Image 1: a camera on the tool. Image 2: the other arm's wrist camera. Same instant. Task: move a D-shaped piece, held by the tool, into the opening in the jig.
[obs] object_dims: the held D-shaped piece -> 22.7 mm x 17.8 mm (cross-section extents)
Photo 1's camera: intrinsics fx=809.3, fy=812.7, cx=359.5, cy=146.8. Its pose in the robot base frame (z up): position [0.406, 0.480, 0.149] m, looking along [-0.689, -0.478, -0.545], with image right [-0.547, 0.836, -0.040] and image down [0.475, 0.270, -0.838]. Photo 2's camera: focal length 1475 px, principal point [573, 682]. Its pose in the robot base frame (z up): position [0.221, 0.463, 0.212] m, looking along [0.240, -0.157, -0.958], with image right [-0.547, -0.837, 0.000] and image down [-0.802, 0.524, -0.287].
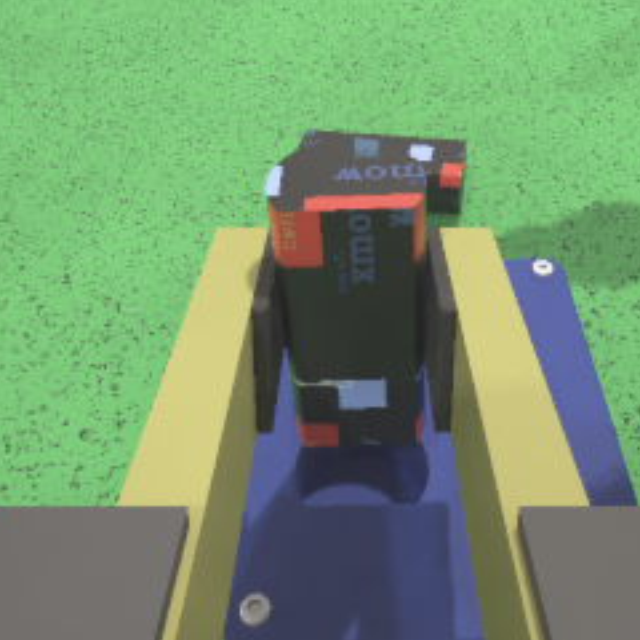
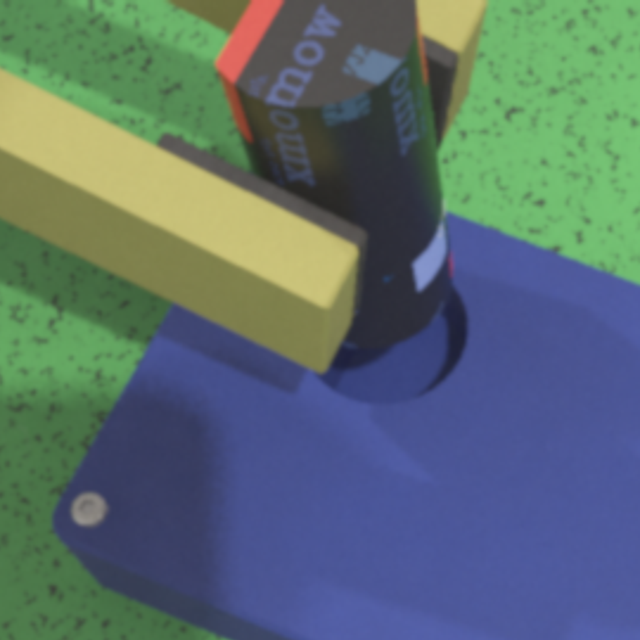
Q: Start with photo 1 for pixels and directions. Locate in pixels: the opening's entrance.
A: [361, 467]
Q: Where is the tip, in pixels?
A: [360, 413]
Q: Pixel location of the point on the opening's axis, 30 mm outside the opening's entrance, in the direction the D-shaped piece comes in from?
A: [354, 353]
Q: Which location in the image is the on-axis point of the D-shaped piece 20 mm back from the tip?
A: [355, 331]
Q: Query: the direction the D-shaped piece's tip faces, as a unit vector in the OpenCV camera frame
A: [0.04, 0.84, 0.54]
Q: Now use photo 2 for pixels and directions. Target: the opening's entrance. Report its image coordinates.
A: [384, 328]
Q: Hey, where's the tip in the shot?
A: [370, 275]
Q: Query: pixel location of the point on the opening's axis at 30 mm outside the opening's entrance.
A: [355, 207]
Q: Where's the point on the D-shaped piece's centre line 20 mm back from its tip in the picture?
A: [350, 186]
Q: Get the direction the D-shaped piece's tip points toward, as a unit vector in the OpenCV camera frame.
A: [0.00, 0.29, 0.96]
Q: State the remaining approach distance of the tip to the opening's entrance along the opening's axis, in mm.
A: 14.9 mm
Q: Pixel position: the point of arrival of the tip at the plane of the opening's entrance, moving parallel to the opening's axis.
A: [384, 331]
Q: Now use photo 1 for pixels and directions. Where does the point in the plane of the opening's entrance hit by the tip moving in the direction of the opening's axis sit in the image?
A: [363, 466]
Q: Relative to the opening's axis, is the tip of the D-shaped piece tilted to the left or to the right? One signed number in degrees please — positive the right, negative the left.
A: 0
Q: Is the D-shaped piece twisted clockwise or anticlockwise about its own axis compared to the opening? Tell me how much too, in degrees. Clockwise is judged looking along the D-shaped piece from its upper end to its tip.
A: 0°
